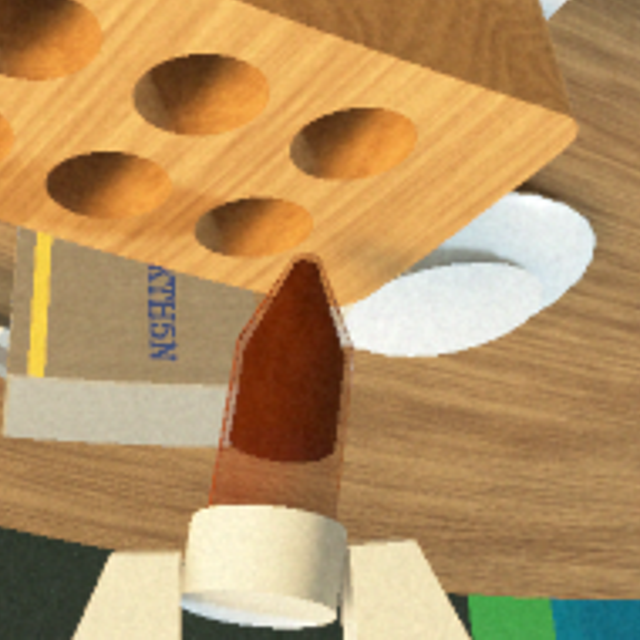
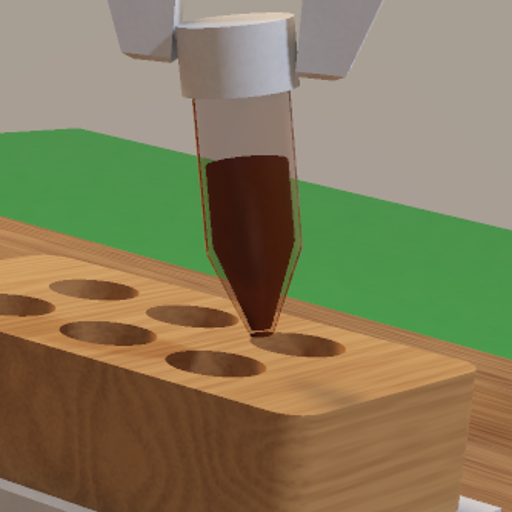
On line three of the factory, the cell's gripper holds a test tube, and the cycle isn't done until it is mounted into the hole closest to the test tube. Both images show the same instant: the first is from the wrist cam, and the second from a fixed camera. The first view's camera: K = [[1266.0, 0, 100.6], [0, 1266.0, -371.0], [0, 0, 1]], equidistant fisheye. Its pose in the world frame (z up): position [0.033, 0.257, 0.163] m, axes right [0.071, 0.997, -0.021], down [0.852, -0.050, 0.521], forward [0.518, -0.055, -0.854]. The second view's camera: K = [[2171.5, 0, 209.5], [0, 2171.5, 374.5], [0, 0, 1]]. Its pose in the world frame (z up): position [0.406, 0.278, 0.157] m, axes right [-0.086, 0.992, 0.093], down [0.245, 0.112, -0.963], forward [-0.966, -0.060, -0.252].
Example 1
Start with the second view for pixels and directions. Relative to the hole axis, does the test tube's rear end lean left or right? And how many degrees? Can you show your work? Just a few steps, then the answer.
Tip at (261,334)
30 mm back along its center line: (240,88)
If it were straight, that would be at (286,88)
The difference has a component of 46.1 px left
At about 8.47 px/mm, that's 46.1 / 8.47 = 5.4 mm
Its rear end leans asin(5.4 / 30) = 10° that way, so its tip points right
Answer: left, 10°
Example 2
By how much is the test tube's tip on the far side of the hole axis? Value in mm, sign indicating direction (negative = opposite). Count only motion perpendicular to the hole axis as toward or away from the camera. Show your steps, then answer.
The second view: tip at (261,334), hole at (215,363)
The first view: tip at (306,259), hole at (253,228)
Let g be the gap along the axis, d the offset away from the second view's camera, and s the offset to the right in the second view
s ≈ 5.2 mm
In the second view it looks 4.1 mm out along the axis: 0.97 g + 0.25 d = 4.1
In the first view it looks 3.7 mm out along the axis: 0.85 g - 0.52 d = 3.7
Solving: g = 4.3 mm, d = -0.1 mm
Answer: -0.1
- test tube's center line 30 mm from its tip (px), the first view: (268,529)
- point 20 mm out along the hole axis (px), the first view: (264,398)
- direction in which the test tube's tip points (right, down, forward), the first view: [0.20, -0.53, 0.82]
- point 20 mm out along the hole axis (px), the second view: (231,202)
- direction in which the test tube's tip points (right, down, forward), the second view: [0.09, 0.96, 0.25]
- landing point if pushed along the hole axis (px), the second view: (258,368)
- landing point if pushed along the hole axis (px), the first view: (303,225)
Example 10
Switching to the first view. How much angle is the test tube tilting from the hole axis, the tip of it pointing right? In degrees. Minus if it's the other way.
10
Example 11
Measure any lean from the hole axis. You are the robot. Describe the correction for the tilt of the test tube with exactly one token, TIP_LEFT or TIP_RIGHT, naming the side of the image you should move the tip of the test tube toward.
TIP_LEFT
